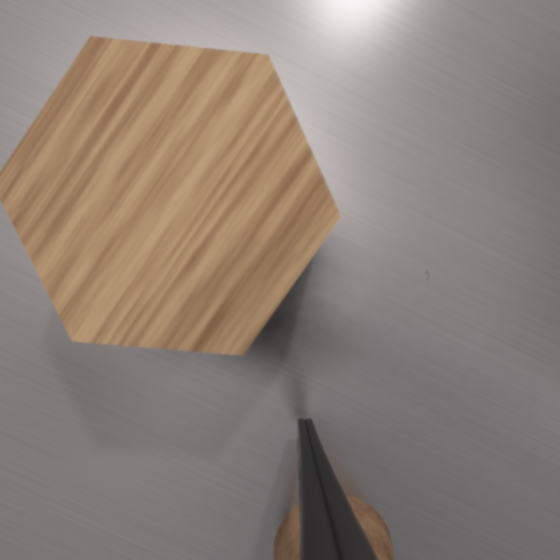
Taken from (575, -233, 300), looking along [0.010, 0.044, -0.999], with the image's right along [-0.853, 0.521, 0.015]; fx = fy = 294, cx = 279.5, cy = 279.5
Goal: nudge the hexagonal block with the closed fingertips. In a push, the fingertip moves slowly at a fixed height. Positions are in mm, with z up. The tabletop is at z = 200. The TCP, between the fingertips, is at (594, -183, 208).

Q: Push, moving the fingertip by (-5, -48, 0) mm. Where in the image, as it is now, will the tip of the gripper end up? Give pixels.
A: (238, 296)

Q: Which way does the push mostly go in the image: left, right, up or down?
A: up

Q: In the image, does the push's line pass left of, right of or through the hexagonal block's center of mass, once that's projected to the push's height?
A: Through it

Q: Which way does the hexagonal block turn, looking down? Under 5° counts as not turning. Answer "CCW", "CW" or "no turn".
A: no turn
